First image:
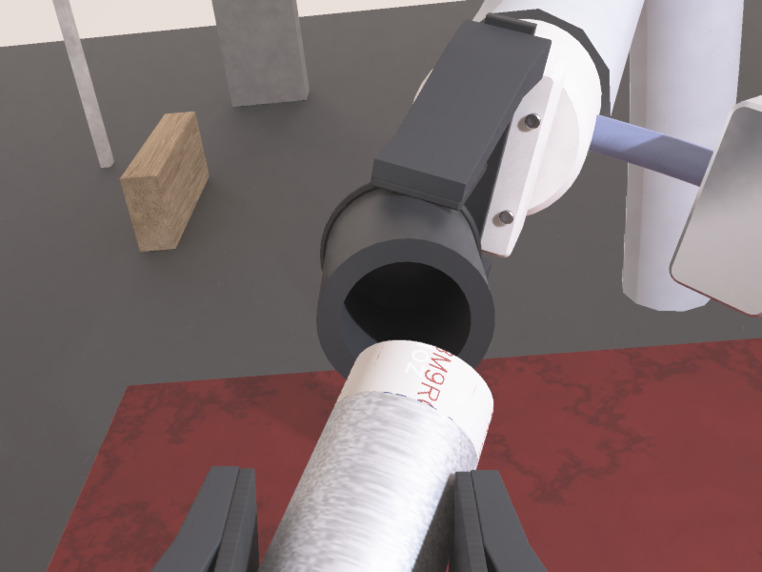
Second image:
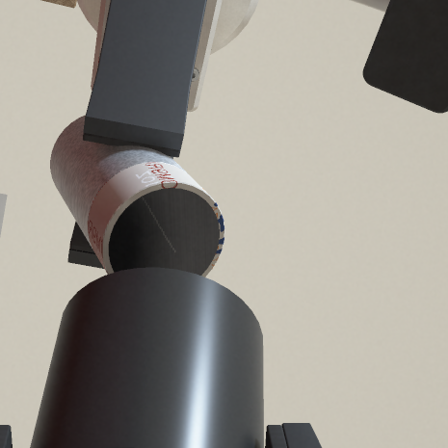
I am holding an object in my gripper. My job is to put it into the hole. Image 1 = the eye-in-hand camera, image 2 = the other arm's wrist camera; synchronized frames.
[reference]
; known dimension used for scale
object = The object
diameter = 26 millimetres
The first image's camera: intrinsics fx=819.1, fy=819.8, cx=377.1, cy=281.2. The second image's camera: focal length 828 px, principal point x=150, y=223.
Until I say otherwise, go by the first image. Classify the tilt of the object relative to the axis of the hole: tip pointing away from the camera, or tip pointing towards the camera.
towards

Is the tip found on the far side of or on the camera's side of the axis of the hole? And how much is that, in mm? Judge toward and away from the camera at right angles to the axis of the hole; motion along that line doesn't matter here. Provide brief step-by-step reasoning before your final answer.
The first image: tip at x=422, y=389, hole at x=405, y=322
The second image: tip at x=165, y=243, hole at x=160, y=341
Let g be the gap along the axis, d the offset away from the first image's camera, and s the offset to the right in the first image
s ≈ 2.1 mm
In the first image it looks 12.2 mm out along the axis: 0.45 g + 0.89 d - 0.01 s = 12.2
In the second image it looks 19.4 mm out along the axis: 0.75 g + 0.13 d + 0.65 s = 19.4
Solving: g = 23.7 mm, d = 1.7 mm
Answer: 1.7 mm to the far side

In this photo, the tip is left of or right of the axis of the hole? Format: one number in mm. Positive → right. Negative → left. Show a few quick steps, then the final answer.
Tip at x=422, y=389, hole at x=405, y=322
Gap along the axis ≈ 23.7 mm
Pushed straight in, it lands at x=416, y=329
Its miss has a component of 10.2 px right
Scale that way ≈ 4.9 px/mm
Offset = 10.2 / 4.9 = 2.1 mm
Answer: 2.1

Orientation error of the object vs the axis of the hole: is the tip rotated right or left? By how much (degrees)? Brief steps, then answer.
Tip at x=422, y=389
30 mm back along its center line: x=366, y=537
If it were straight, that would be at x=433, y=497
The difference has a component of 71.9 px left
At about 6.7 px/mm, that's 71.9 / 6.7 = 10.7 mm
Its back end leans asin(10.7 / 30) = 21° that way, so its tip points right
Answer: 21 deg right

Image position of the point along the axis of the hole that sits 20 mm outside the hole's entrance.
x=409, y=371

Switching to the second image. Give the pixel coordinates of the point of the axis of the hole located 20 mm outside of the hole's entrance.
x=169, y=265

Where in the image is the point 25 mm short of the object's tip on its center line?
x=129, y=197

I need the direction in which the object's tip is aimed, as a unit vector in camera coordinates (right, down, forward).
[0.31, 0.39, -0.87]

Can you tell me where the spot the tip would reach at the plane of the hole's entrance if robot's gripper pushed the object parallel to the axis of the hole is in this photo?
x=154, y=331
